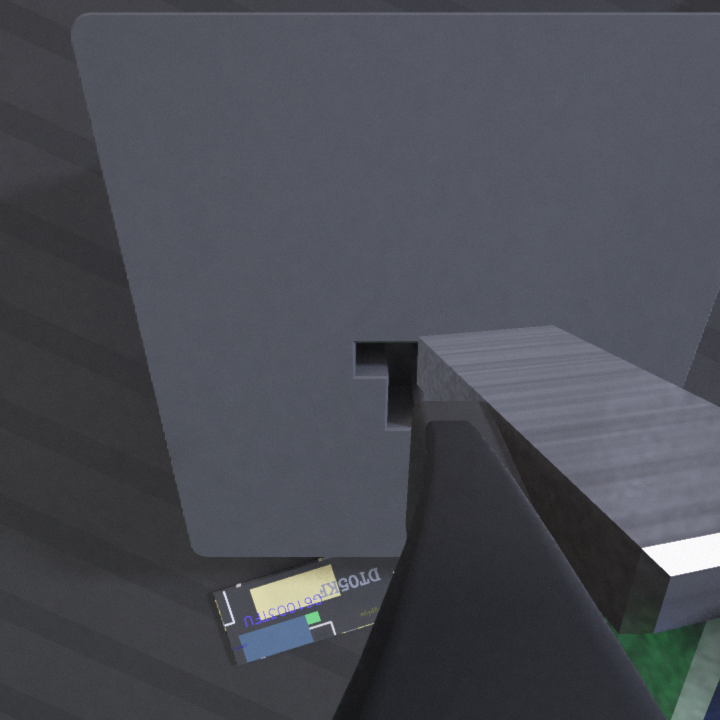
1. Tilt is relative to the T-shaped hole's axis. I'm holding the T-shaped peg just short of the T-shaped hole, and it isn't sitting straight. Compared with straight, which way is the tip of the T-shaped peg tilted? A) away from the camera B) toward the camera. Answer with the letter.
A

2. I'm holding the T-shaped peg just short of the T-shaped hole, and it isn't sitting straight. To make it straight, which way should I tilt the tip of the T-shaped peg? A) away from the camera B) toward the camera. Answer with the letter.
B

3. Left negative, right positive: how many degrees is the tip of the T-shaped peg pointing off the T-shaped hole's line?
-14°

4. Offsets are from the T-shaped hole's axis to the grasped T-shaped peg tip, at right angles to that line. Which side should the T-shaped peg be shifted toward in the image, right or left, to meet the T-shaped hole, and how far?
Left, 11 mm

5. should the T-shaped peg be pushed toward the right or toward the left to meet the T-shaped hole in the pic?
toward the left

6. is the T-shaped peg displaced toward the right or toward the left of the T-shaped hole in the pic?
toward the right

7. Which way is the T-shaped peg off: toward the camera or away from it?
Toward the camera, 10 mm.
